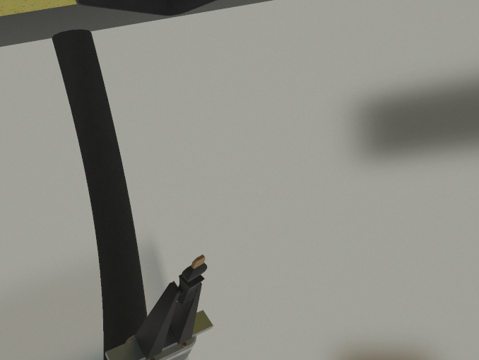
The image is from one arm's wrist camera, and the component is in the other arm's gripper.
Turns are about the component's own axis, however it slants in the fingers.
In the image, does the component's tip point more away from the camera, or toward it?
toward
